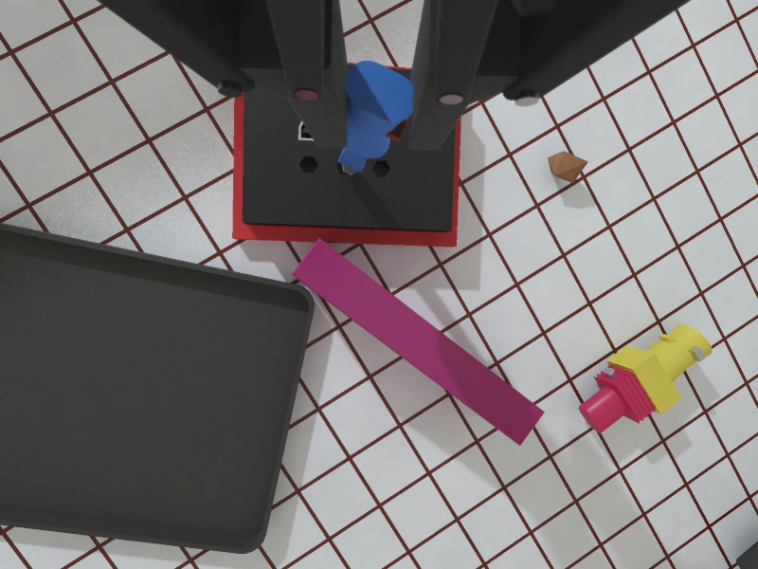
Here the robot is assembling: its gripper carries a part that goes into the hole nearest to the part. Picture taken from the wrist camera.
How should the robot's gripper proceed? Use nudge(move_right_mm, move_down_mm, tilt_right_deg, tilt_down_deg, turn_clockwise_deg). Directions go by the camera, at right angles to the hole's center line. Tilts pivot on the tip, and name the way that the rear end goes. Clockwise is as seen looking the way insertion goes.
nudge(-1.6, -1.1, -2, 1, -22)
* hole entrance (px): (345, 166)
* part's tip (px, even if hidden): (349, 167)
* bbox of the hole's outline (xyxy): [337, 158, 354, 174]
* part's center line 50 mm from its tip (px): (364, 131)
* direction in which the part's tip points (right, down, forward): [-0.17, -0.02, 0.99]
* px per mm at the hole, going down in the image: 2.1
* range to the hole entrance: 21.1 cm
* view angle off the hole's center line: 13 degrees
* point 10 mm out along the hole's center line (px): (347, 161)
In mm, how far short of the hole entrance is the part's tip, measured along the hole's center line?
Can't tell exactly when looking along the axis: about 0 to 7 mm. A look from the side would settle it.
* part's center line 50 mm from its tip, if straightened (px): (358, 134)
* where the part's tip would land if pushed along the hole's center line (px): (349, 169)
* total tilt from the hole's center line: 3 degrees
